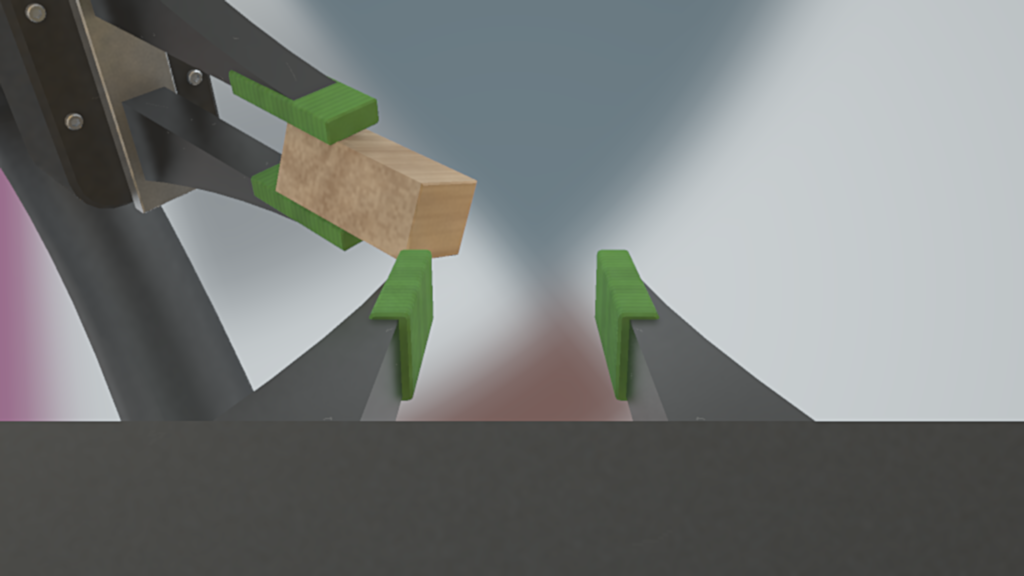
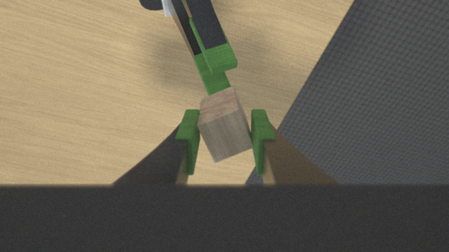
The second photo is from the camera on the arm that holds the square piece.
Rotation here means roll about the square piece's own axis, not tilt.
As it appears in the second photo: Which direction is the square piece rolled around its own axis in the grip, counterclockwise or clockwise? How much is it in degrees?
23 degrees counterclockwise
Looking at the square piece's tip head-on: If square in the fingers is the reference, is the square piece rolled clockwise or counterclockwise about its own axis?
clockwise
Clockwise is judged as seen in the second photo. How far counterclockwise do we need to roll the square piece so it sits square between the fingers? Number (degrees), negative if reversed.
-23
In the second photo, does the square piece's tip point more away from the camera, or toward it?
away
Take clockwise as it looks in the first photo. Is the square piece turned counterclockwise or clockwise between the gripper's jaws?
clockwise
